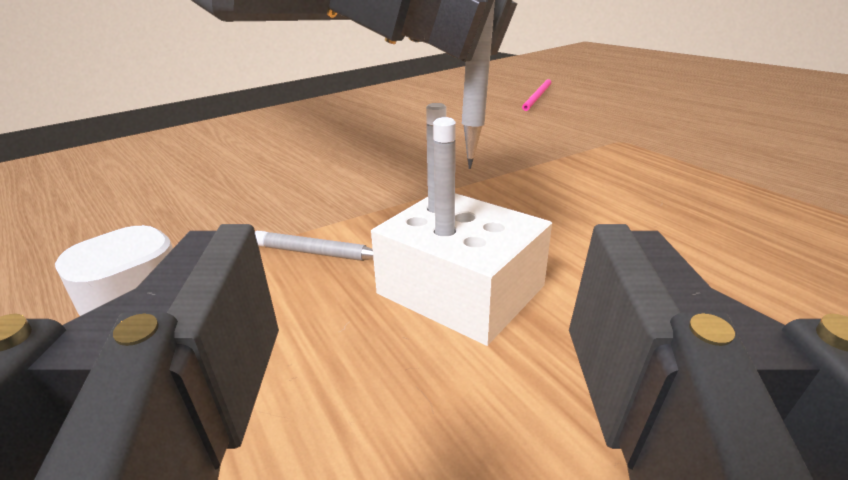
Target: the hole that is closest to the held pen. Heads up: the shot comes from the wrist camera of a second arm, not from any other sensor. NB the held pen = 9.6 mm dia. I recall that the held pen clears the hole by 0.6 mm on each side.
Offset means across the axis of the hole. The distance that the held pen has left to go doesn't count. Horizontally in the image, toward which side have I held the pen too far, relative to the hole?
The left.
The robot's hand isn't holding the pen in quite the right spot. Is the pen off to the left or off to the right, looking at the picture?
It's off to the left.
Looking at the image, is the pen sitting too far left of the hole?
Yes
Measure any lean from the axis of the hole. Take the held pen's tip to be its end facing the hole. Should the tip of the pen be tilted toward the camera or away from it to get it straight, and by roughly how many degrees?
Away from the camera, 4.9°
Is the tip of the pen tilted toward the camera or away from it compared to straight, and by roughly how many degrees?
Toward the camera, 4.9°
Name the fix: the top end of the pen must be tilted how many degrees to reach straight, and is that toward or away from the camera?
4.9 degrees toward the camera
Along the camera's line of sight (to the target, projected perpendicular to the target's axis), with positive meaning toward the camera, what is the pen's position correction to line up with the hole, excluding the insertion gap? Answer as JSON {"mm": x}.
{"mm": 4.1}
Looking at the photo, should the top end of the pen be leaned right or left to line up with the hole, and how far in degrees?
Left, 2.6°
